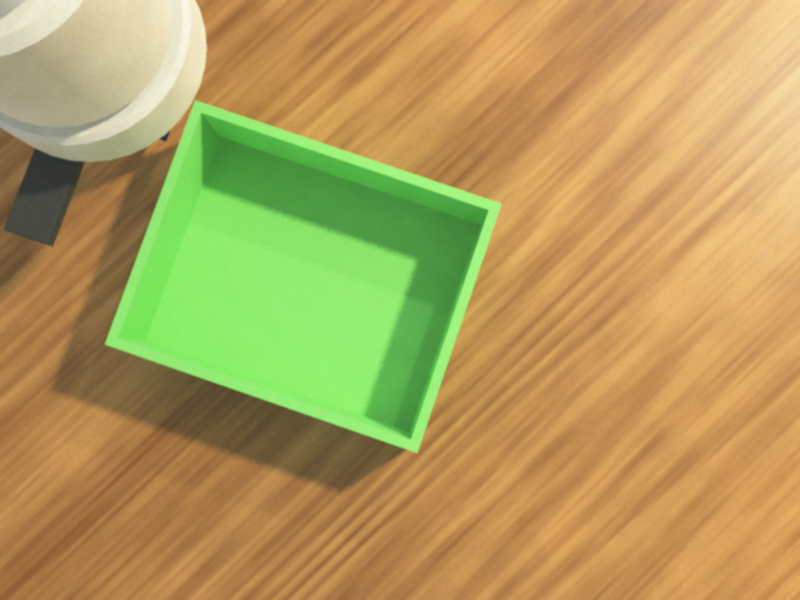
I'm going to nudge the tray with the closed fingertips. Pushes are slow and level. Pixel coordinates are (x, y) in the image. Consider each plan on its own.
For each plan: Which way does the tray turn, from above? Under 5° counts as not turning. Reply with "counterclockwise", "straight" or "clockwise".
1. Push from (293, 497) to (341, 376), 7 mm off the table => counterclockwise
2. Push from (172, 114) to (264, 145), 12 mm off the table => clockwise
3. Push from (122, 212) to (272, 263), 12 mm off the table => straight
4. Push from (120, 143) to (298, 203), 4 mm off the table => clockwise
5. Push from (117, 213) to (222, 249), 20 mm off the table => straight
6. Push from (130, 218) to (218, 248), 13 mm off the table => straight
